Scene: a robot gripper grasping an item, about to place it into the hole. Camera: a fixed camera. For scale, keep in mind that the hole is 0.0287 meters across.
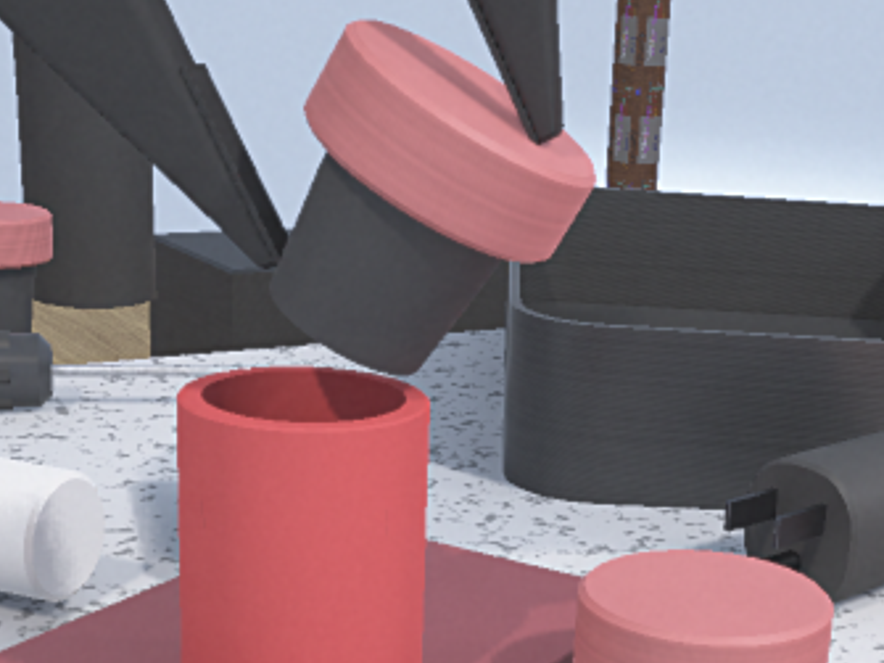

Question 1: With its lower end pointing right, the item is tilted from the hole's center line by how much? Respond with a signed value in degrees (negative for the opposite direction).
-27
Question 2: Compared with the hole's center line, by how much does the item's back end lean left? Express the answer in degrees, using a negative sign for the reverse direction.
-27
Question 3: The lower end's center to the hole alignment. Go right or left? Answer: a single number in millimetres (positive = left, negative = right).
5.7
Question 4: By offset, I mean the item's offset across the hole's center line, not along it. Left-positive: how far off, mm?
-5.7 mm
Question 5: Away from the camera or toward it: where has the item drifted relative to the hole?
Away from it
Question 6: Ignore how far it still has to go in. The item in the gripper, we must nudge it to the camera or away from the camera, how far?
To the camera, 4.1 mm.
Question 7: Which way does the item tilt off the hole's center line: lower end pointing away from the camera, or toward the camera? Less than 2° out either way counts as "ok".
away
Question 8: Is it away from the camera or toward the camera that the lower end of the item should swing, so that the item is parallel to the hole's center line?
toward
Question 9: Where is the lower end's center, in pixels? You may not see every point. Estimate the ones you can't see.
[346, 325]
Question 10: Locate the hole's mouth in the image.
[304, 395]
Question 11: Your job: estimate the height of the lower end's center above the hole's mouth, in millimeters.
9.4
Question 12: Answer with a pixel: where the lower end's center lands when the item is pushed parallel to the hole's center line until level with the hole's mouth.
[345, 389]
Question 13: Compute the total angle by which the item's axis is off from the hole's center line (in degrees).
29
